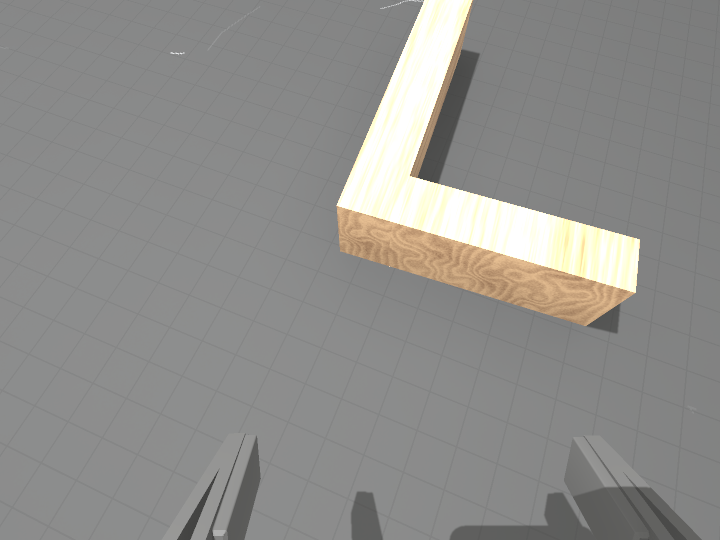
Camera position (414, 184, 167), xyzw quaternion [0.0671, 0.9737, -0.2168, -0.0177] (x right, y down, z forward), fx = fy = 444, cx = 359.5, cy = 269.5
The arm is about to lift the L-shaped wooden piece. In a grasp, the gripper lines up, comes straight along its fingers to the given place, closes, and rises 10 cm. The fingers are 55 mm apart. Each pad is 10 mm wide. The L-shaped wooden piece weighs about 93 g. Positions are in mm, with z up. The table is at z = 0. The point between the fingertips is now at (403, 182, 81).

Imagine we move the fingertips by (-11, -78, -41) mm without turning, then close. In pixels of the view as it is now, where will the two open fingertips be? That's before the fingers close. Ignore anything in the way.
(305, 209) and (468, 211)

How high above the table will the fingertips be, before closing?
40 mm

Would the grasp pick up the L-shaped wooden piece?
No

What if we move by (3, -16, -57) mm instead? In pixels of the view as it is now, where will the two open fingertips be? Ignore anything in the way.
(283, 410) and (461, 411)

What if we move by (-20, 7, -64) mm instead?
(369, 479) and (549, 481)

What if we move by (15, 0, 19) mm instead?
(125, 465) and (523, 468)

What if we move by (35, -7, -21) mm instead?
(120, 450) and (367, 451)

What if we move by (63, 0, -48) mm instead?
(58, 499) and (264, 500)

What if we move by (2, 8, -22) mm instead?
(270, 499) and (524, 501)
